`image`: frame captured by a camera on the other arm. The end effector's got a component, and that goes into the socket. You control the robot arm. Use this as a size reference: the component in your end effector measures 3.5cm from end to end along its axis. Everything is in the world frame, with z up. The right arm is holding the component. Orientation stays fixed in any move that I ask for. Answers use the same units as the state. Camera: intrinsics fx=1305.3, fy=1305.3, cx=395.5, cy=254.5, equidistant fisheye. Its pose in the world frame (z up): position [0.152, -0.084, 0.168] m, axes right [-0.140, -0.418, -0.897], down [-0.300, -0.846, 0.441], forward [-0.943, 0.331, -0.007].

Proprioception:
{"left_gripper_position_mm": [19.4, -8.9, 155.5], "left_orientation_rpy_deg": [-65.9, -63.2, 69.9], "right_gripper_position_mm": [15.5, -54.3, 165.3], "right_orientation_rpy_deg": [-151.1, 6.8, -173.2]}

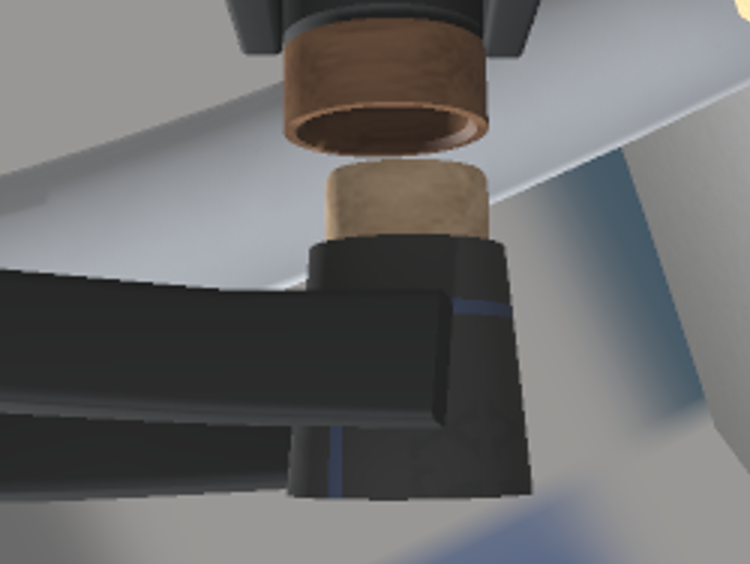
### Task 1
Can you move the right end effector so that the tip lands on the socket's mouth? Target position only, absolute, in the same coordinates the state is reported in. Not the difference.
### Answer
[16.9, -49.2, 165.2]

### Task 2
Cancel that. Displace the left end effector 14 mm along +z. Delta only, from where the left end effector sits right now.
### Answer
[0.0, 0.0, 14.0]
